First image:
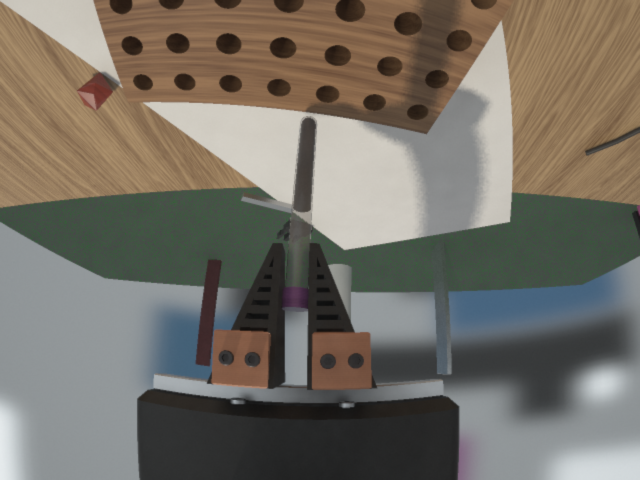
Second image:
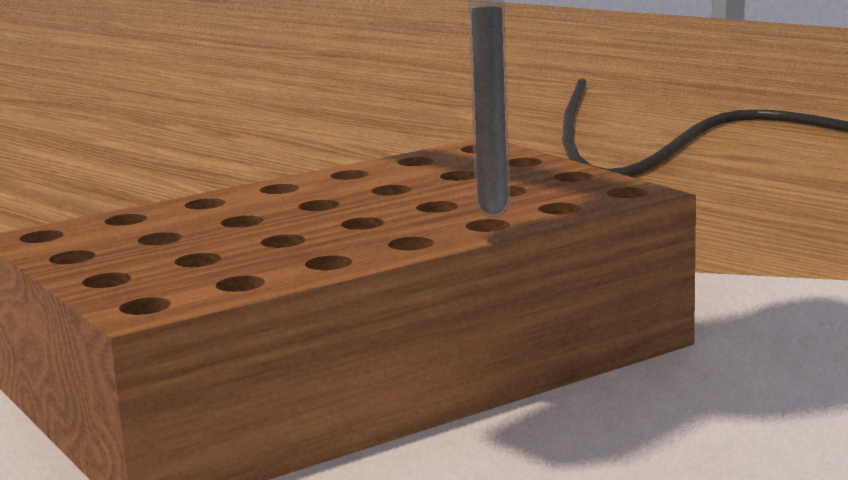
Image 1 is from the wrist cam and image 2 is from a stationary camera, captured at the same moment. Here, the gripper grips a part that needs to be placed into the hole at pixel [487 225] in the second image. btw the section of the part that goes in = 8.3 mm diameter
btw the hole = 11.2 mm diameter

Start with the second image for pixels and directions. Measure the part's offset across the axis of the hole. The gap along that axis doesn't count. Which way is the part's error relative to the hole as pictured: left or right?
Right

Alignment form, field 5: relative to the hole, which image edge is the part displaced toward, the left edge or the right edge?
Right edge

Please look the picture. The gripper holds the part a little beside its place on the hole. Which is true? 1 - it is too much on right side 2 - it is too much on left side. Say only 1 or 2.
1

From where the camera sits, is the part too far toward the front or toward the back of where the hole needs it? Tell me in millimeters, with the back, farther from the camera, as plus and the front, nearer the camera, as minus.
-14 mm
